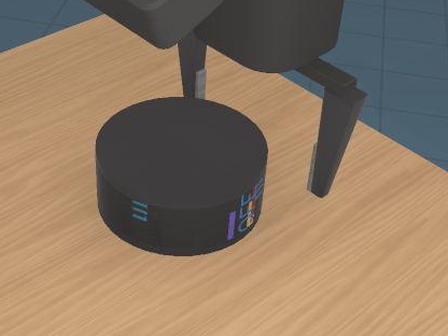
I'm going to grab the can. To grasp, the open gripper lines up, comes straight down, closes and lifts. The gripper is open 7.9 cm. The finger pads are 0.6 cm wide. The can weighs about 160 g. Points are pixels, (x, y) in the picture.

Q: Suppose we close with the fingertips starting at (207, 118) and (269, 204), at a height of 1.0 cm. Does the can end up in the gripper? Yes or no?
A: No
